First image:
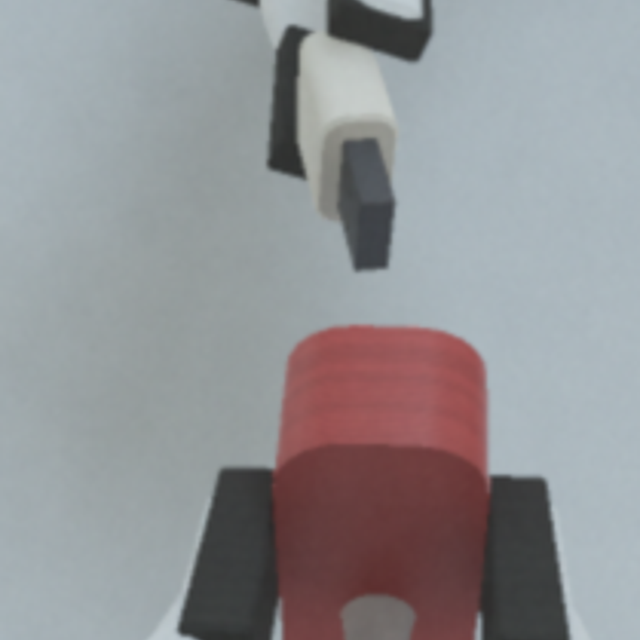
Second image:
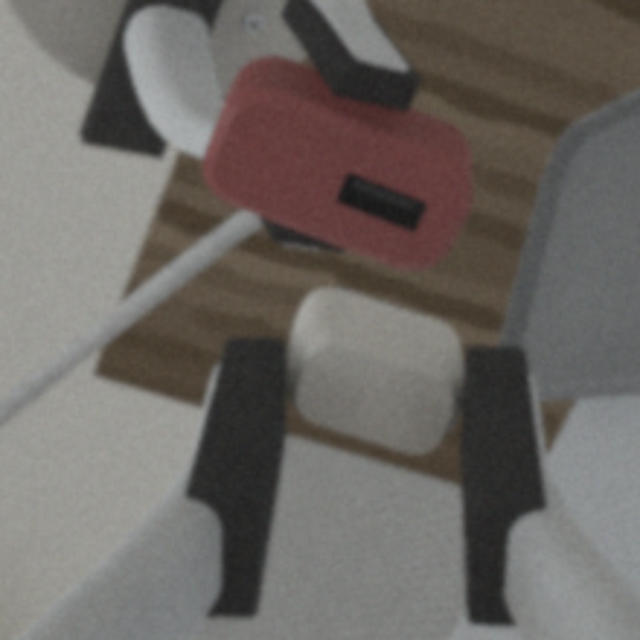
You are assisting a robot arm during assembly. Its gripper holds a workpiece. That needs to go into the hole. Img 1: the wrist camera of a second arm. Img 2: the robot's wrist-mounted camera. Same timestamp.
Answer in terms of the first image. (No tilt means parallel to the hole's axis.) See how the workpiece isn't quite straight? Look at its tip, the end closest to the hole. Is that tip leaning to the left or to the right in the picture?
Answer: Right
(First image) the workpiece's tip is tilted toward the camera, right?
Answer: no
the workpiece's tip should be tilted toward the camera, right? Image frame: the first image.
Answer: yes
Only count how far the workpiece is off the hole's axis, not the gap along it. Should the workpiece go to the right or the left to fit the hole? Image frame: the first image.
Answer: It should go to the right.
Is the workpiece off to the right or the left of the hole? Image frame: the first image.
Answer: It's off to the left.
